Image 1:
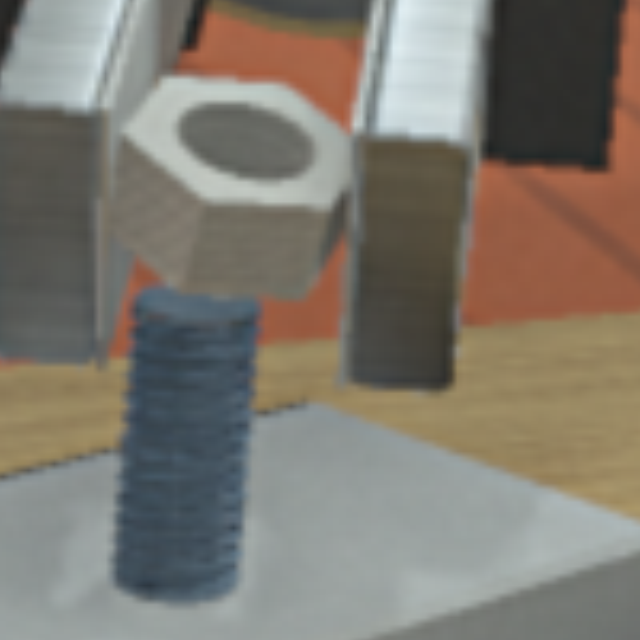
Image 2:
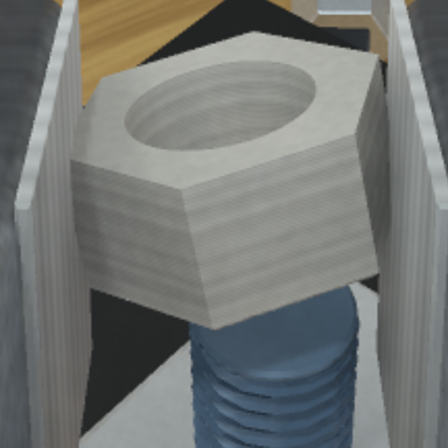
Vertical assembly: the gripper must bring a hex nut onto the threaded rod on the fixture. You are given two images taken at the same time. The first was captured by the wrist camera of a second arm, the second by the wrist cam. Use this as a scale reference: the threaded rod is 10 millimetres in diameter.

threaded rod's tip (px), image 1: (197, 299)
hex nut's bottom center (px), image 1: (221, 235)
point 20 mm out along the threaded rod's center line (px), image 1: (218, 38)
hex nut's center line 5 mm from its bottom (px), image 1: (236, 180)
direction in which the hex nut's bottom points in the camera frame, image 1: [-0.30, 0.84, 0.44]
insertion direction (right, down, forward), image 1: [-0.12, 0.98, 0.18]
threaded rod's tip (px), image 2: (274, 309)
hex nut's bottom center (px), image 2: (248, 239)
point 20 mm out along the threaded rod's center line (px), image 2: (276, 45)
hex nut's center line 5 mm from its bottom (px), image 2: (232, 161)
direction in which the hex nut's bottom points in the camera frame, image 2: [0.18, 0.89, 0.42]
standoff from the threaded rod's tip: 5 mm
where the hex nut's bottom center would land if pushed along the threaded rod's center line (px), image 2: (249, 301)
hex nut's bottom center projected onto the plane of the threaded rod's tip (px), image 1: (215, 303)

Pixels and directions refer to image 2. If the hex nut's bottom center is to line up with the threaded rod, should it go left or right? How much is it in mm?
right, 1 mm

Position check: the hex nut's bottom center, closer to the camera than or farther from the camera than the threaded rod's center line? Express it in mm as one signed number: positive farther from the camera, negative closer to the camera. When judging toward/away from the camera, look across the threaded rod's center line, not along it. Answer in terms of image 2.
1

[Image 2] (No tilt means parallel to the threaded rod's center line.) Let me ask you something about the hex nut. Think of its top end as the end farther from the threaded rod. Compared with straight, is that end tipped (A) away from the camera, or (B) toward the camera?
A

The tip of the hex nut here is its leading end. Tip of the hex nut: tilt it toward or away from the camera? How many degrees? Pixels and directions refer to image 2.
Away, 17°
